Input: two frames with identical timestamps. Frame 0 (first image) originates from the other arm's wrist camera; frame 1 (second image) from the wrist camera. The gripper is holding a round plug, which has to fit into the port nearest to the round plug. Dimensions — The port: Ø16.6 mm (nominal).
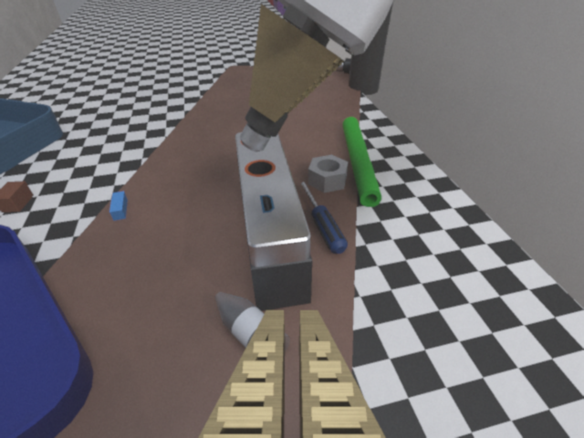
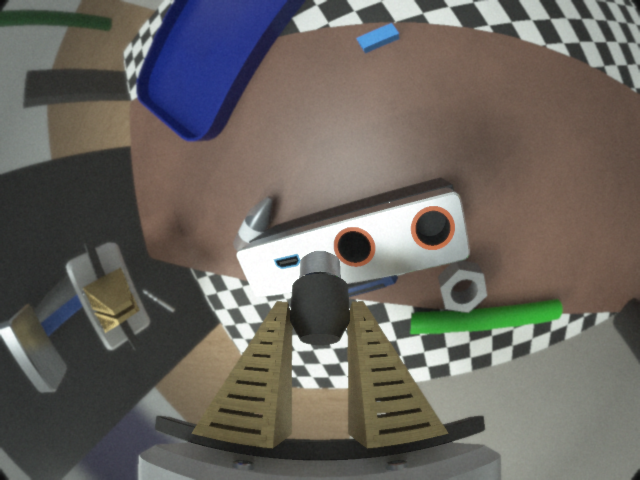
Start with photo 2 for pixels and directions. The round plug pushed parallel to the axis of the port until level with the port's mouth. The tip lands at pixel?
(333, 240)
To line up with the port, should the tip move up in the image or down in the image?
down
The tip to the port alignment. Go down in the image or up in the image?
down
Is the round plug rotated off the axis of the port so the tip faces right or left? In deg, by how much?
left, 16°
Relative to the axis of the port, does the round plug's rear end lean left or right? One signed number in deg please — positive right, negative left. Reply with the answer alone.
+16
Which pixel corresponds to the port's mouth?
(354, 247)
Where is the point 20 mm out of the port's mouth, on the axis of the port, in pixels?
(344, 264)
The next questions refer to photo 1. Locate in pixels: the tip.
(250, 146)
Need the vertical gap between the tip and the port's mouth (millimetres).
22 mm
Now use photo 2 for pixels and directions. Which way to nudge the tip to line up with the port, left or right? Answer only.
right
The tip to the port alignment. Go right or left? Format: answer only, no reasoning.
right
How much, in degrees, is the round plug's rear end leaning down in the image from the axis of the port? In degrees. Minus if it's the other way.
+29
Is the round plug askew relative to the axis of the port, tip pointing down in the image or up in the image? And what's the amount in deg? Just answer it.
up, 29°
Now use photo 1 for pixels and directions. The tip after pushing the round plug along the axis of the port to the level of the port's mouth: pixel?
(253, 176)
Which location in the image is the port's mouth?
(260, 168)
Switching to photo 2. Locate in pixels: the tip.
(320, 258)
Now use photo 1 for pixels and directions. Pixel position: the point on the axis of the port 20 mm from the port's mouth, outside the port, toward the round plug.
(257, 141)
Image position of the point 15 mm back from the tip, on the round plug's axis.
(261, 125)
